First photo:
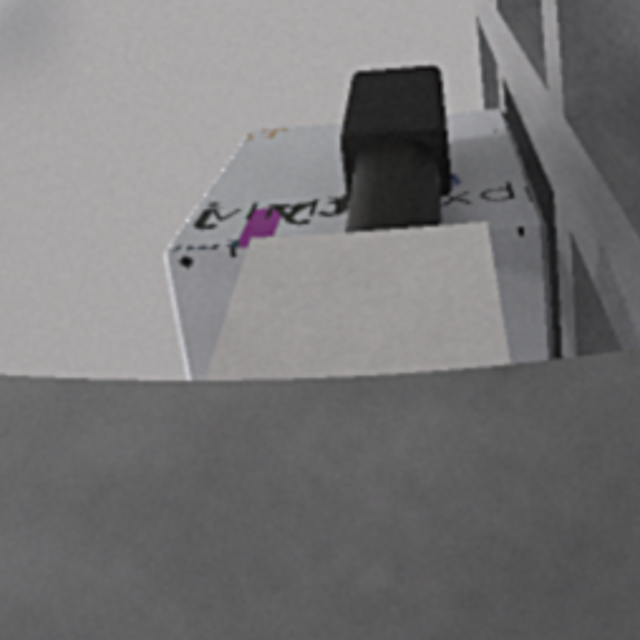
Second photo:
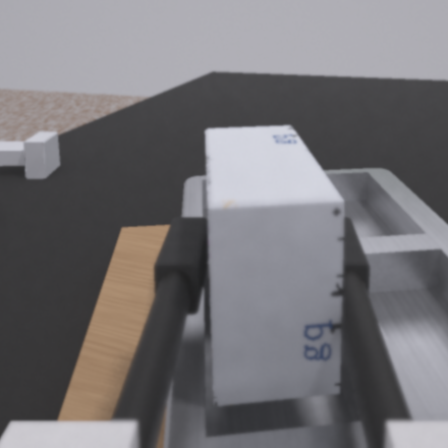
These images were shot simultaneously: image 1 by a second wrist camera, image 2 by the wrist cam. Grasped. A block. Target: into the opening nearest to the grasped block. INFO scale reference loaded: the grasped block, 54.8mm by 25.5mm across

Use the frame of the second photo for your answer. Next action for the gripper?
It's lined up and straight, so guide it straight in.

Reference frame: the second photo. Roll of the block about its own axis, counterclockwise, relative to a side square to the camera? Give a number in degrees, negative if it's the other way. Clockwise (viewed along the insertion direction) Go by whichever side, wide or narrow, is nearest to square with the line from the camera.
7

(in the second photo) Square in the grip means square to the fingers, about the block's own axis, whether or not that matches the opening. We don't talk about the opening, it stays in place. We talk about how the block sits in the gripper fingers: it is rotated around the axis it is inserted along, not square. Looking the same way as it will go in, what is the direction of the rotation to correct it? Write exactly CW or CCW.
CW

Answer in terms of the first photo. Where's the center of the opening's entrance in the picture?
(529, 233)

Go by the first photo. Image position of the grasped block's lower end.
(527, 239)

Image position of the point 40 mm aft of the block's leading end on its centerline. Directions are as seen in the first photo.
(245, 261)

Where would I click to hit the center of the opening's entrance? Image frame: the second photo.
(270, 324)

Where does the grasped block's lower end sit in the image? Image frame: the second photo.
(261, 318)

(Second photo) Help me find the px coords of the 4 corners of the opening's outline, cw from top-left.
(203, 264), (308, 257), (376, 419), (205, 437)

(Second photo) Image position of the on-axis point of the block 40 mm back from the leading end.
(260, 167)

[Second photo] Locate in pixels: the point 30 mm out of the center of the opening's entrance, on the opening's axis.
(270, 211)

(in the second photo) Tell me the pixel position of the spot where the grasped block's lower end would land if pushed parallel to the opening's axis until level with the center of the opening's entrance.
(261, 318)

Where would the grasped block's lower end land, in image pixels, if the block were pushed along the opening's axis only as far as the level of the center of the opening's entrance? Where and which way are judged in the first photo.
(528, 239)
